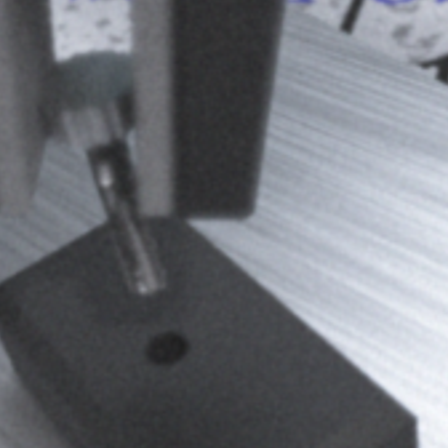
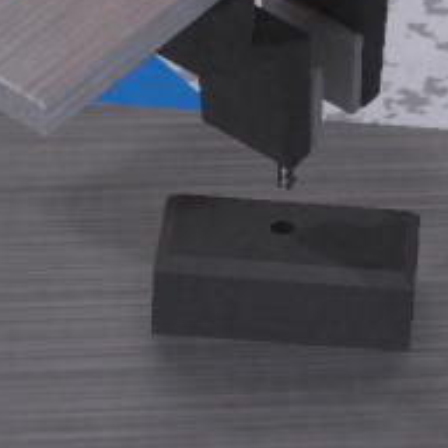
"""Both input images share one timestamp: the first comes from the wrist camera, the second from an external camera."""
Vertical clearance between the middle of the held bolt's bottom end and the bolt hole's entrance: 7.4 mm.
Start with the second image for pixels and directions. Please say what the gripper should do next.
It's lined up and straight, so slide it straight in.

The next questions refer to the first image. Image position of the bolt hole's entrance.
[166, 348]

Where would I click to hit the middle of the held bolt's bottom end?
[148, 282]

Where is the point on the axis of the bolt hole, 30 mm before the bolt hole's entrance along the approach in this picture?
[69, 27]

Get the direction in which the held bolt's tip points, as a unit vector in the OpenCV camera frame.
[0.18, 0.72, 0.67]

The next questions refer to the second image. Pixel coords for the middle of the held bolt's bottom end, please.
[286, 185]

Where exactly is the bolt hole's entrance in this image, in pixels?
[283, 227]

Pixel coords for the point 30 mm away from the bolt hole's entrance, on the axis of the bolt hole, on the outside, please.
[290, 49]

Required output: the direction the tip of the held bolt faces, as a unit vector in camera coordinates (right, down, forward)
[-0.12, 0.83, 0.55]

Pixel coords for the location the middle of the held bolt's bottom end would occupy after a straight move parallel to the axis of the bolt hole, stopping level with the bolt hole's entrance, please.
[284, 228]

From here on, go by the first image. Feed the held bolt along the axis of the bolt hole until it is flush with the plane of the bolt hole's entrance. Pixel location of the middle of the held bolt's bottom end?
[167, 346]

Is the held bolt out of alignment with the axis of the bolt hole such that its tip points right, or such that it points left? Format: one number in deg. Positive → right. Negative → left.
0
